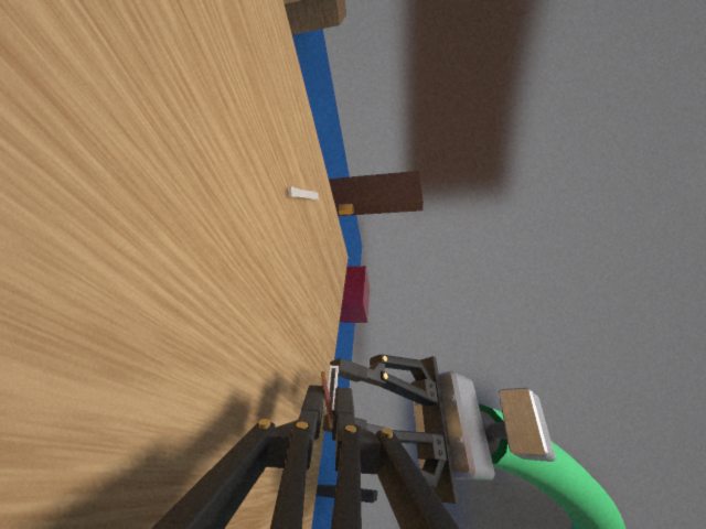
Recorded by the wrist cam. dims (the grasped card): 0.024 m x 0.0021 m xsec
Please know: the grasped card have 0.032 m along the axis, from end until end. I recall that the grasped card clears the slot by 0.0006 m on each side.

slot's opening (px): (332, 386)
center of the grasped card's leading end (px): (327, 406)
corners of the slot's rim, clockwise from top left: (331, 367), (335, 368), (332, 406), (327, 406)
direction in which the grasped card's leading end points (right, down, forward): [-0.07, 0.64, 0.76]

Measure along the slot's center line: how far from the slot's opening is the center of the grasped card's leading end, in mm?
Can't tell exactly from nearly end-on: about 2 to 22 mm. A side view would help.
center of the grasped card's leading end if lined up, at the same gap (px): (332, 383)
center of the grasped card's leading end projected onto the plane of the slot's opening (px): (327, 408)

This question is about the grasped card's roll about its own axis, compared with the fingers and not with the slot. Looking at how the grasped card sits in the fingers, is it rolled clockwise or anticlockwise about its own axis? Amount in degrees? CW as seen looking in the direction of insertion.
anticlockwise, 19°

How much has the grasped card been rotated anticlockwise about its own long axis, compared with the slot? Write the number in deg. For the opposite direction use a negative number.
19

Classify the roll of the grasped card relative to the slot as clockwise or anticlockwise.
anticlockwise

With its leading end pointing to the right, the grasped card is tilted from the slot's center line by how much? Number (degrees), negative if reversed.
0

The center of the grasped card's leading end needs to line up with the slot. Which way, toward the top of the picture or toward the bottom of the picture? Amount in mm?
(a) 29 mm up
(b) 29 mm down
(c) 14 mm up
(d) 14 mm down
c
